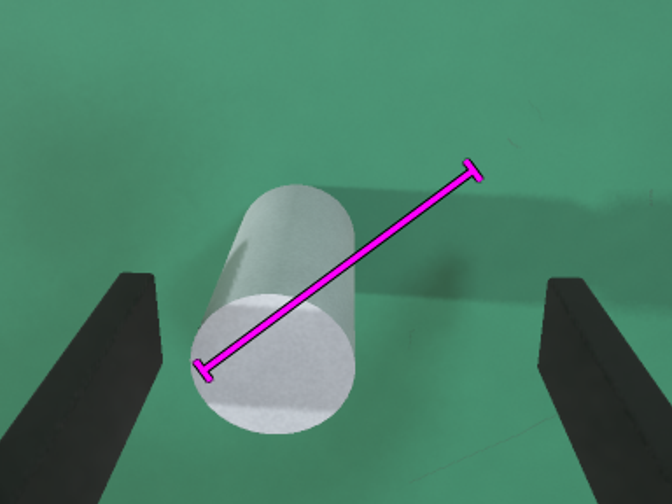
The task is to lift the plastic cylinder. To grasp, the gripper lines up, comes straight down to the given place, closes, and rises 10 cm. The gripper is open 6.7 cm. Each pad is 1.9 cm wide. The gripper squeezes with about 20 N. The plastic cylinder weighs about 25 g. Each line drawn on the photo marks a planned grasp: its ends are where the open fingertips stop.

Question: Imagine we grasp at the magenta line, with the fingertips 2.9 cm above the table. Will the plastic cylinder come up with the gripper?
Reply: Yes.
